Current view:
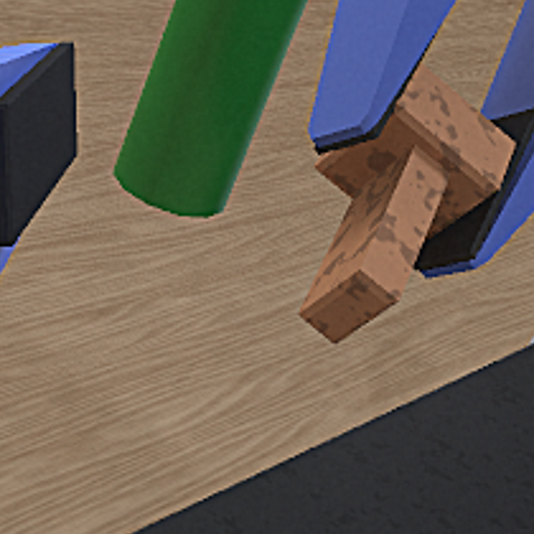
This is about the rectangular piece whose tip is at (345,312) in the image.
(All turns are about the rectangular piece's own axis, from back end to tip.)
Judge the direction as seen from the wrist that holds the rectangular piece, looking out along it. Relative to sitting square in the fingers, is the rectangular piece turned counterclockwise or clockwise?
Clockwise
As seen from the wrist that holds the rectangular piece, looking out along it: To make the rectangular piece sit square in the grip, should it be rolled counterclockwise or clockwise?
Counterclockwise
